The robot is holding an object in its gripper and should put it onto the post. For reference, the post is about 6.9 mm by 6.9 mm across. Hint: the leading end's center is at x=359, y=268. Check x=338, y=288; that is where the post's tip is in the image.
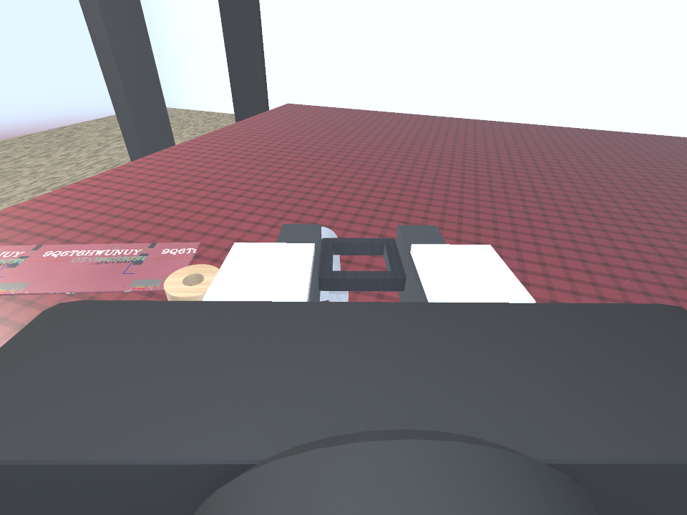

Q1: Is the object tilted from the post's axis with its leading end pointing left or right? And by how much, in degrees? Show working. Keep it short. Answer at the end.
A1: Leading end at x=359, y=268
10 mm back along its center line: x=360, y=242
If it were straight, that would be at x=361, y=243
The difference has a component of 0.3 px left
At about 3.09 px/mm, that's 0.3 / 3.09 = 0.1 mm
Its back end leans asin(0.1 / 10) = 1° that way, so its leading end points right
Answer: Right, 1°

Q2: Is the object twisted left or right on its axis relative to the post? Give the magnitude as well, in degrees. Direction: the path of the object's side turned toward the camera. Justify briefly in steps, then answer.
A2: Across its leading end, its midline runs from x=320, y=268 to x=398, y=269
Matched to the post, that would run from x=320, y=267 to x=398, y=269
So it's rolled about 1° right
Answer: Right, 1°

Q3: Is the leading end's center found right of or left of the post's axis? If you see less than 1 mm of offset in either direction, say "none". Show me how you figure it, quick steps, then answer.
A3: Leading end at x=359, y=268, post at x=338, y=288
Gap along the axis ≈ 10.0 mm
Pushed straight on, it lands at x=358, y=291
Its miss has a component of 19.5 px right
Scale that way ≈ 2.8 px/mm
Offset = 19.5 / 2.8 = 7.0 mm
Answer: Right

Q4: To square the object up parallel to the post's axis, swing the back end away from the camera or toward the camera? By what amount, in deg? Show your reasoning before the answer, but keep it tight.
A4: If it were straight, the object would be seen about 55° from end-on
It's seen about 58° from end-on
Its back end leans 58 - 55 = 3° away from the camera, so its leading end points toward the camera
Answer: Toward, 3°

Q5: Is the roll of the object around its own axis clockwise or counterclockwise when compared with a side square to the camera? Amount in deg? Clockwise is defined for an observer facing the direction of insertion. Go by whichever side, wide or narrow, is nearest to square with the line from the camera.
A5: Counterclockwise, 4°
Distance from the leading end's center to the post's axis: 7.1 mm
